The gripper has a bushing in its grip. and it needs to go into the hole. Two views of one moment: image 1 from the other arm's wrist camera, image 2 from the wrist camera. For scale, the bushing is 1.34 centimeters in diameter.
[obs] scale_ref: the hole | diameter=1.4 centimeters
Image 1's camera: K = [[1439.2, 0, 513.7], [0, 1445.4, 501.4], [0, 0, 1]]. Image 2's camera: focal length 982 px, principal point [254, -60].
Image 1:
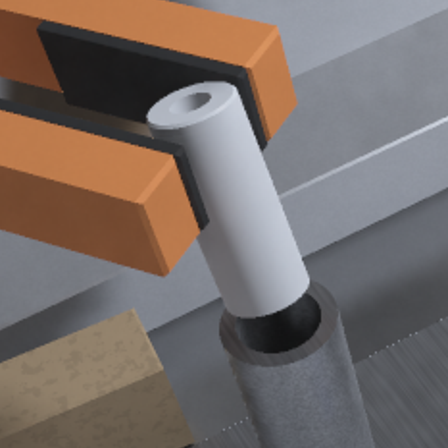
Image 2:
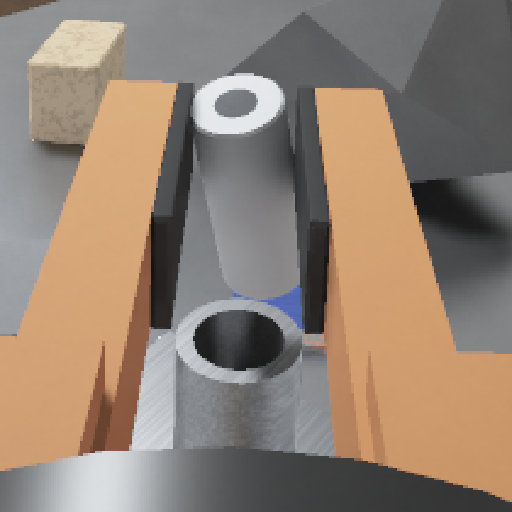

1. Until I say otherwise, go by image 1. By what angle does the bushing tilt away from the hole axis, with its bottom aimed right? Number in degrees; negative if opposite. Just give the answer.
4
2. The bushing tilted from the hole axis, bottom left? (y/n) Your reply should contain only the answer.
No
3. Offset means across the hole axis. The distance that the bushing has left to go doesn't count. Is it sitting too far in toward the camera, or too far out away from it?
Too far in toward the camera
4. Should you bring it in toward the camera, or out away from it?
Out away from it
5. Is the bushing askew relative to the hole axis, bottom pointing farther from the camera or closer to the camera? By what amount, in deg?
Closer, 17 degrees
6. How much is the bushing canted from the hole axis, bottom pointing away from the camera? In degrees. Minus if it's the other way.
-17
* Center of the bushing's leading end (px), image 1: [267, 292]
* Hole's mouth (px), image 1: [278, 320]
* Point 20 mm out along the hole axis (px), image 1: [249, 230]
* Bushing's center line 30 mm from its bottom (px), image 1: [194, 112]
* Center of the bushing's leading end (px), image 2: [265, 263]
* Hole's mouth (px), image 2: [238, 338]
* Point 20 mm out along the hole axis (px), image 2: [243, 222]
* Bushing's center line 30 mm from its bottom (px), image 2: [237, 111]
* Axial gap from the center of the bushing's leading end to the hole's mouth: 0.0113 m
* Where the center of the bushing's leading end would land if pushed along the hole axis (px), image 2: [262, 326]
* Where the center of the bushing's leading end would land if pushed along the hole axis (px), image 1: [283, 341]
